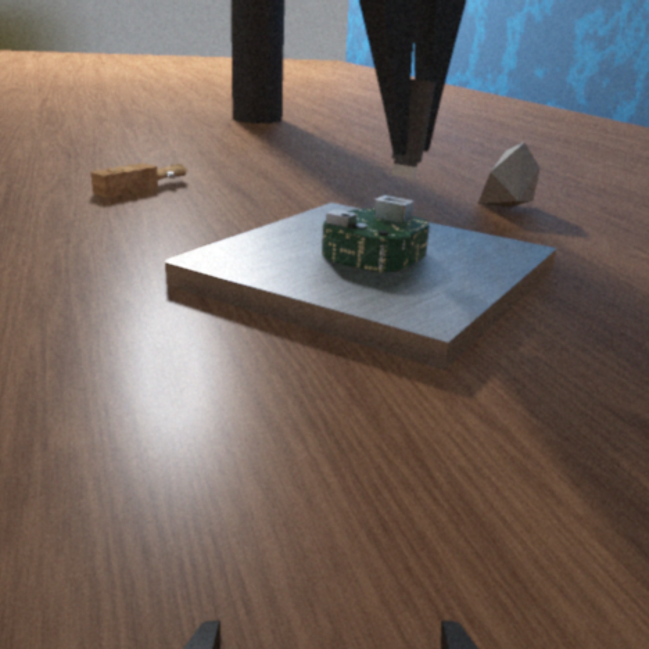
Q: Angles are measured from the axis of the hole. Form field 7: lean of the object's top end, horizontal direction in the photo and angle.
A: Right, 4.3°
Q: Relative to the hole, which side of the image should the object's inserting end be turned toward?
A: Right
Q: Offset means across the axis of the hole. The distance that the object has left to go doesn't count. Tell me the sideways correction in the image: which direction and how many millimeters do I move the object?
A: Left, 2.9 mm
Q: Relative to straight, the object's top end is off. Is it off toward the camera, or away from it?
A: away
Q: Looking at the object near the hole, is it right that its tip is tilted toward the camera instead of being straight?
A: Yes
